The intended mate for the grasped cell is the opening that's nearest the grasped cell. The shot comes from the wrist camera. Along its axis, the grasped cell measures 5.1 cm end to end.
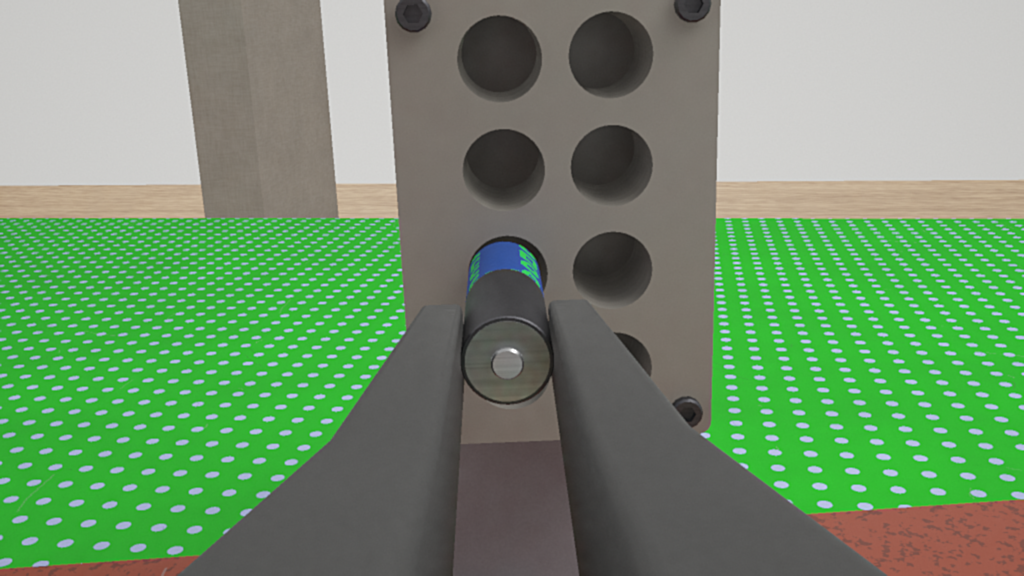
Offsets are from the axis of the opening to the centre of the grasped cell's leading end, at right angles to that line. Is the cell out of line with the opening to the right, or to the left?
left
